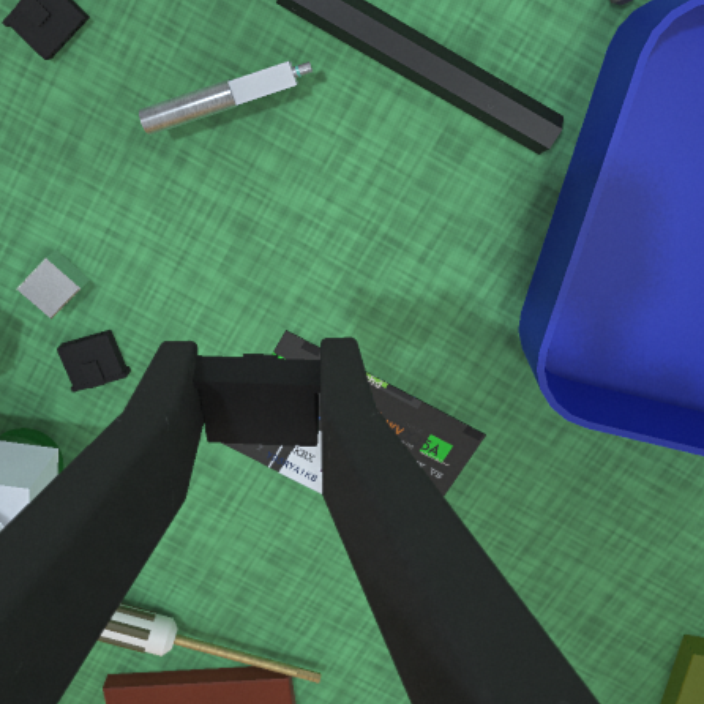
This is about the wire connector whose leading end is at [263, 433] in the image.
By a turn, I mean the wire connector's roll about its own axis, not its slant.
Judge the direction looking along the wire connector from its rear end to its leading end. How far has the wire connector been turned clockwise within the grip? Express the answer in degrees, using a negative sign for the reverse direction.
4

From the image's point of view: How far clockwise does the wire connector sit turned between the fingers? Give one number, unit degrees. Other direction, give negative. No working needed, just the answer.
4

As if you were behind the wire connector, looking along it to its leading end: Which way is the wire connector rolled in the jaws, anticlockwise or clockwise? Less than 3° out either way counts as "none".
Clockwise

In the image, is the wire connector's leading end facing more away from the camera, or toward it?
Away

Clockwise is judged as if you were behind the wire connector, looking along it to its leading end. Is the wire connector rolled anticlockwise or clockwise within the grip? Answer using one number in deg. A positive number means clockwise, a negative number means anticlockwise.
4
